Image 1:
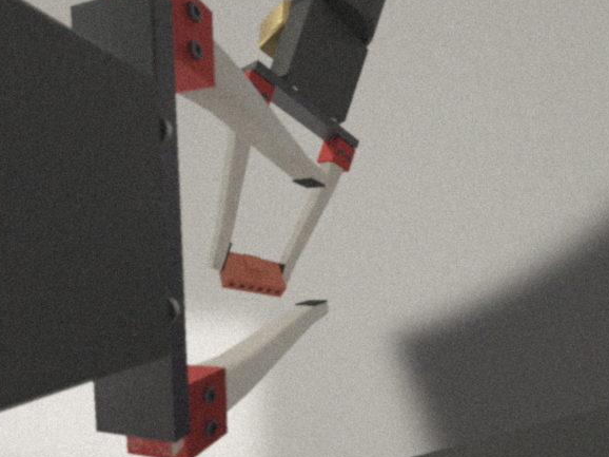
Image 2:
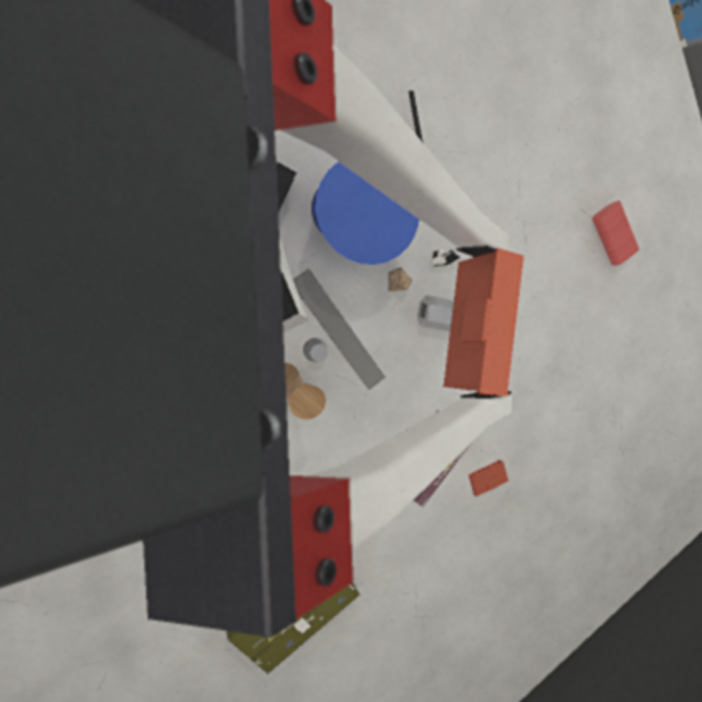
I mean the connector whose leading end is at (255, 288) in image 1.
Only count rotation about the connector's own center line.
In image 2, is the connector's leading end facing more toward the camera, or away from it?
away
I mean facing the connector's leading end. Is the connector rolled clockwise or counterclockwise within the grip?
counterclockwise
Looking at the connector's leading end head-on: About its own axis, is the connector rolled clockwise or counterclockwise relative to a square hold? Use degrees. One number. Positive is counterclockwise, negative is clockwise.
9
